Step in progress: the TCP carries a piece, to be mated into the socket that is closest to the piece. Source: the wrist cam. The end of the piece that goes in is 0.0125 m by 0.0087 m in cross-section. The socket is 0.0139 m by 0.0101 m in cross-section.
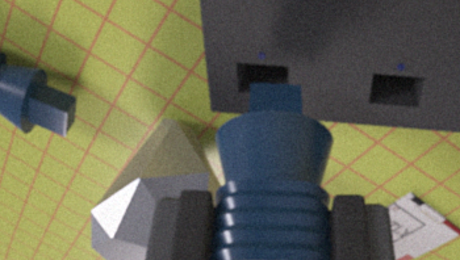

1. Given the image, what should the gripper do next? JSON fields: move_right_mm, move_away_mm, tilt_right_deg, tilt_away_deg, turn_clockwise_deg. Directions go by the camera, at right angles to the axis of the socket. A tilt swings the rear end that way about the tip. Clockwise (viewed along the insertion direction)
{"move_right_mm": -4.4, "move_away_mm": 2.3, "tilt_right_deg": -7, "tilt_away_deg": -5, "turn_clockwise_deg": -2}

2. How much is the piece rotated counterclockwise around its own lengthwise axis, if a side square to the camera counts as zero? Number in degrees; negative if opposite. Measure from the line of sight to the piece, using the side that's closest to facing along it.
0
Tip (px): (275, 95)
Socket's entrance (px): (262, 79)
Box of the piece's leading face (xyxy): [252, 83, 300, 107]
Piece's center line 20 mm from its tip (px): (274, 158)
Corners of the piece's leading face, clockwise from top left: (252, 83), (300, 84), (298, 107), (252, 106)
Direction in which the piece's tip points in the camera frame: [0.03, -0.71, 0.70]
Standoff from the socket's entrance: 8.2 mm
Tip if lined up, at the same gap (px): (257, 98)
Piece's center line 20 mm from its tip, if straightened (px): (263, 151)
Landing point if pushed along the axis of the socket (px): (279, 77)
